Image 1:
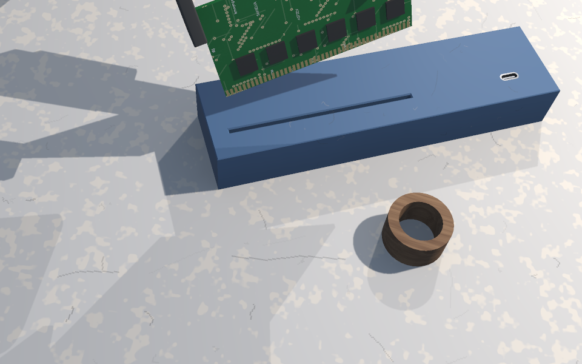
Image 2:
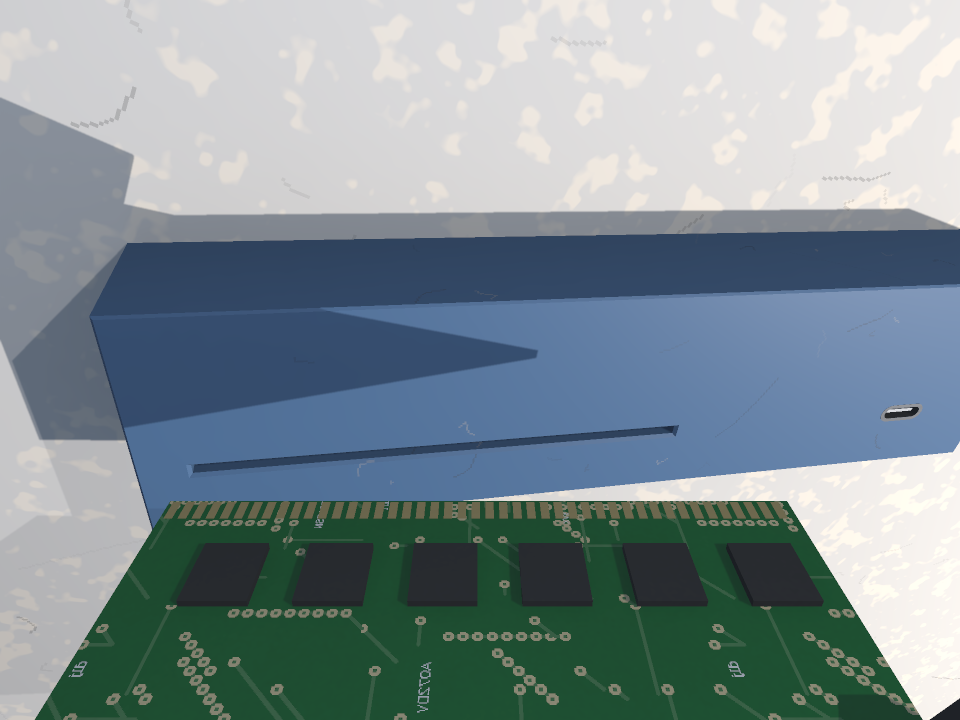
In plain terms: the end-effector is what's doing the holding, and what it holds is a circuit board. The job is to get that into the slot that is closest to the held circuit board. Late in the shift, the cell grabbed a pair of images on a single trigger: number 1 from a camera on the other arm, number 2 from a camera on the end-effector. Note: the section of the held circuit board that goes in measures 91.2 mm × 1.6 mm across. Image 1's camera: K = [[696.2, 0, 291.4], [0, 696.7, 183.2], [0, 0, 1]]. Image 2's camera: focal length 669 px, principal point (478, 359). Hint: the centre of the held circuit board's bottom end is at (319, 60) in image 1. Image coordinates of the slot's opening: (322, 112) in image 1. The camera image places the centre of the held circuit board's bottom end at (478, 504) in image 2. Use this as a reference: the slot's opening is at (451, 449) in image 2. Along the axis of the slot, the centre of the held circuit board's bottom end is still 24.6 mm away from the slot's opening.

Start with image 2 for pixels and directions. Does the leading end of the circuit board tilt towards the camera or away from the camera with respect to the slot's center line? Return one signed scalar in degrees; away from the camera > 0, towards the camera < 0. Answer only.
9

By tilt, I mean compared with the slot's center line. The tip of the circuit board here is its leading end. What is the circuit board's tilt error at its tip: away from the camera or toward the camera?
The tip is off by 9° away from the camera.

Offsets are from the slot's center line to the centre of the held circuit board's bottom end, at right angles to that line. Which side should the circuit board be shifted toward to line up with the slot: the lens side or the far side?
the far side

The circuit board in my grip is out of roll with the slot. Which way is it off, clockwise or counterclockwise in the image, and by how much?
Counterclockwise, by 4°.

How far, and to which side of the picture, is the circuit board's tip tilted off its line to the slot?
10° to the right

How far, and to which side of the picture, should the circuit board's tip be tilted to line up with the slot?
10° to the left
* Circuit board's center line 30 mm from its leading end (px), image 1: (310, 9)
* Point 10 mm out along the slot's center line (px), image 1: (324, 99)
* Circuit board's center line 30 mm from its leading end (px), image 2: (478, 686)
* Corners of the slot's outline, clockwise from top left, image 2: (202, 466), (666, 428), (664, 435), (204, 474)
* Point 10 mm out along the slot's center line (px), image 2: (460, 488)
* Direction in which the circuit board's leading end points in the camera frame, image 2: [0.00, -0.47, 0.88]
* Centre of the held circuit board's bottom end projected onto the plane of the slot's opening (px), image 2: (451, 402)
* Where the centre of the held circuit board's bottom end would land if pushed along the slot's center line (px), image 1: (314, 95)
